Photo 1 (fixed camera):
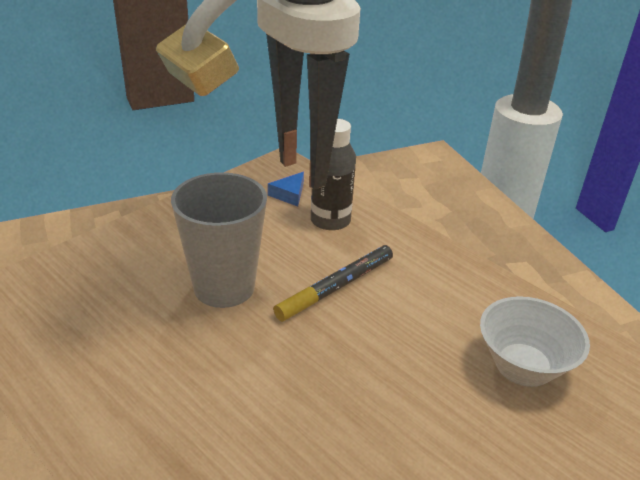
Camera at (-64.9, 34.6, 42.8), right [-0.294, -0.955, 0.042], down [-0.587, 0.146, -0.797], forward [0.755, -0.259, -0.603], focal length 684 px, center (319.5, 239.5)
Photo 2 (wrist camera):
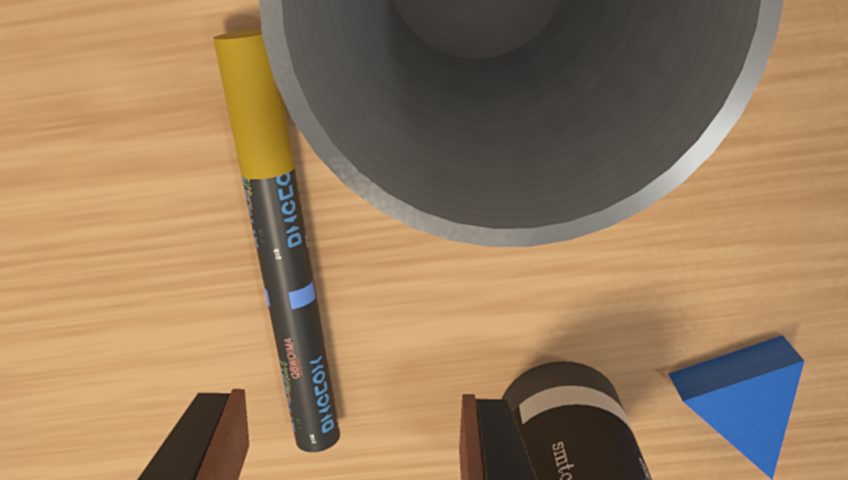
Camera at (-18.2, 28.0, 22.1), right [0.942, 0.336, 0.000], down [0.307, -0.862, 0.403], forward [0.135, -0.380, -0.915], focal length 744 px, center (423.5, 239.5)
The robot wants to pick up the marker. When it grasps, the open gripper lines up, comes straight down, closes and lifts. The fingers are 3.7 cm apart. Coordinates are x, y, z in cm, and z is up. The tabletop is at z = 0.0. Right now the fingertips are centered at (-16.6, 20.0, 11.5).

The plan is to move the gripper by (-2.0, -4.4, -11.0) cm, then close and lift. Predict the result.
It's held firmly, and lifts cleanly.
